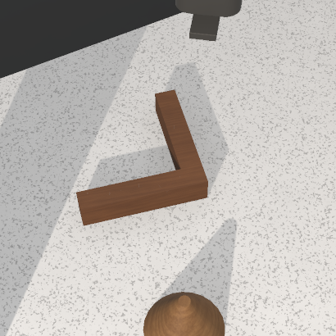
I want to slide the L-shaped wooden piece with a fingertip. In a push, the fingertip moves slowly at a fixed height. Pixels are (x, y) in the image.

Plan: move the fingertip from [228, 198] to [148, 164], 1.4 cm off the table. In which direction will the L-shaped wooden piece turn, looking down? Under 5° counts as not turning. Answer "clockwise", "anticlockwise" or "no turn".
no turn
